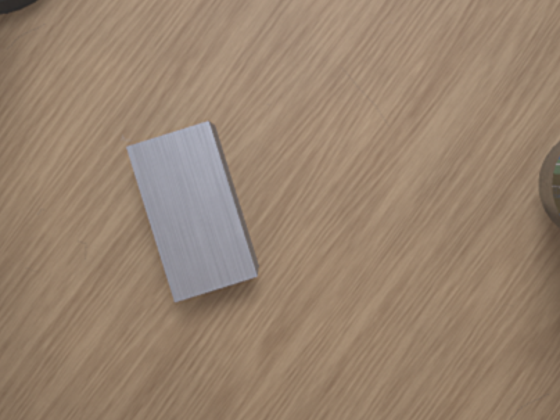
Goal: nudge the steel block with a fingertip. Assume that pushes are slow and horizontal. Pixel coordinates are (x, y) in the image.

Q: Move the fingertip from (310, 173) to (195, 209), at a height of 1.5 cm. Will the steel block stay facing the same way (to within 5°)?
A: Yes
